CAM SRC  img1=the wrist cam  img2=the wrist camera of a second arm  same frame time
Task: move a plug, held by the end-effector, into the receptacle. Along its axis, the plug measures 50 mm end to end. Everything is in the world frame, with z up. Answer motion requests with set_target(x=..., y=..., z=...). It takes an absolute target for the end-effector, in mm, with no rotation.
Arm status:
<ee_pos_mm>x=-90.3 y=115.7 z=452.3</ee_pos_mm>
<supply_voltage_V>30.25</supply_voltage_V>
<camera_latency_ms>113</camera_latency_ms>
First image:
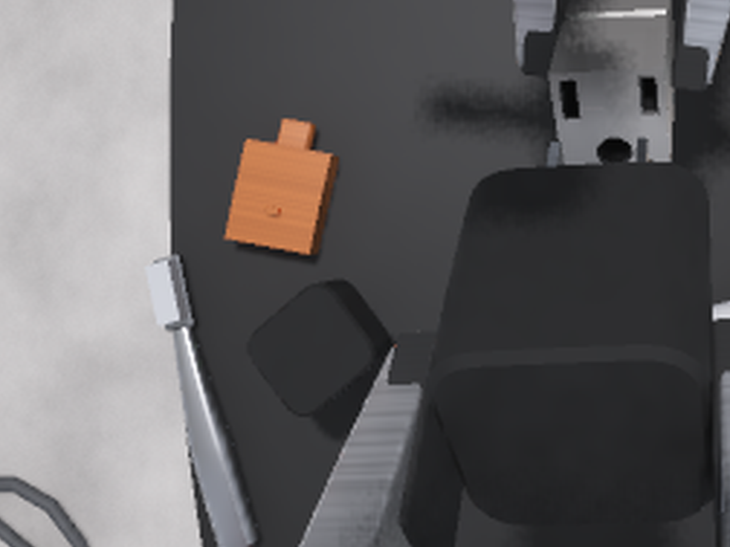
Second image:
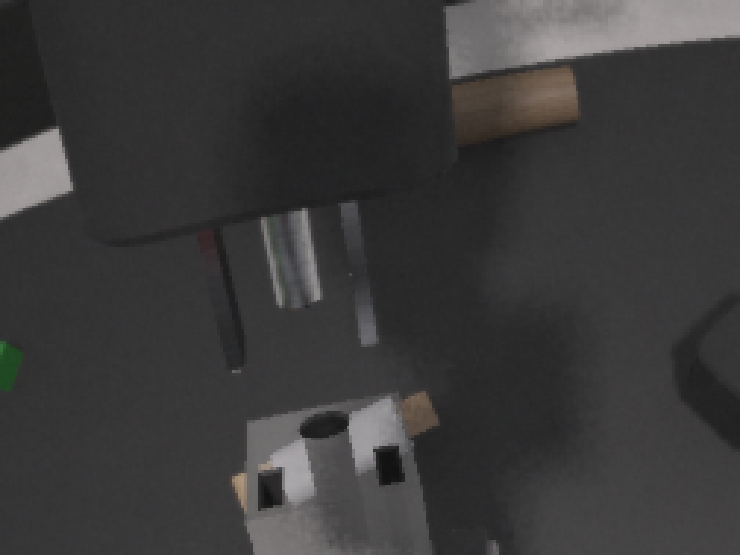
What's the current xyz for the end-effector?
x=-90.3 y=115.7 z=452.3

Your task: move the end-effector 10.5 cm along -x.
set_target(x=-195.3, y=115.7, z=452.3)
